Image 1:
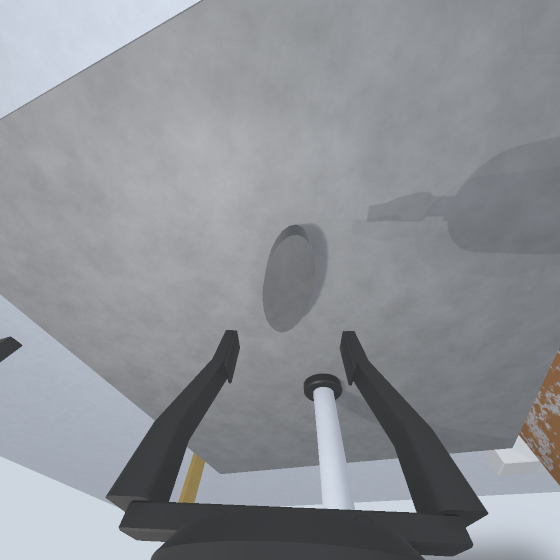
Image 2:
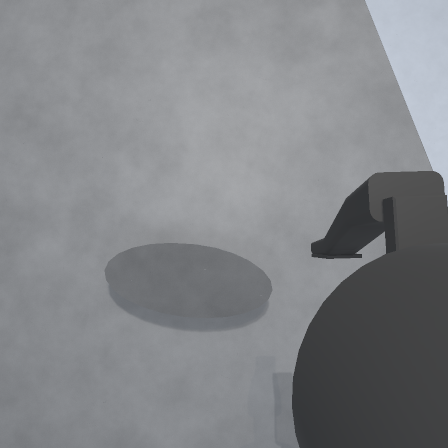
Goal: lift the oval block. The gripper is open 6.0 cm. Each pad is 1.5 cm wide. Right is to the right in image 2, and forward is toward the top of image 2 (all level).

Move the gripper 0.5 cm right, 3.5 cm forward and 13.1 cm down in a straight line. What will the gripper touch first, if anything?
Nothing
